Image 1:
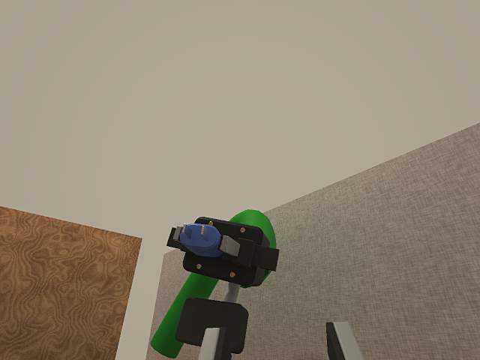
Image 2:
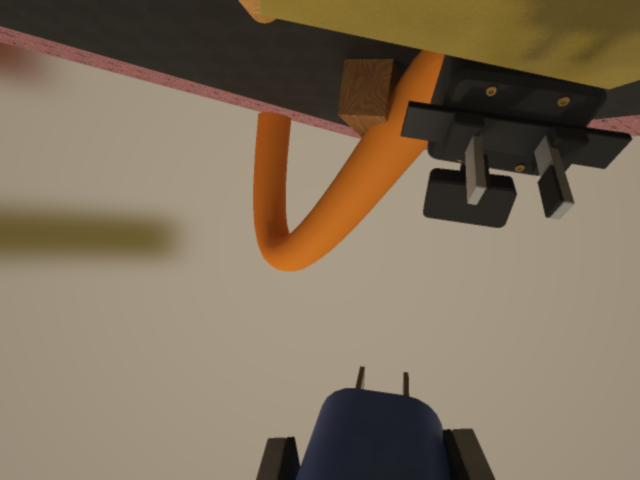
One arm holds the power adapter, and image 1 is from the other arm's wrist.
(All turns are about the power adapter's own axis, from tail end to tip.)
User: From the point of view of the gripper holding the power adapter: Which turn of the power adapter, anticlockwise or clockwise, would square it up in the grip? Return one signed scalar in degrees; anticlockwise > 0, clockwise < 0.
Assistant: 7
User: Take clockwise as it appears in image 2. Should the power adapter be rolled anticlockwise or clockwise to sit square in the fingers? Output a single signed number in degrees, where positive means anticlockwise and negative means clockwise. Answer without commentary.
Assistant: 7
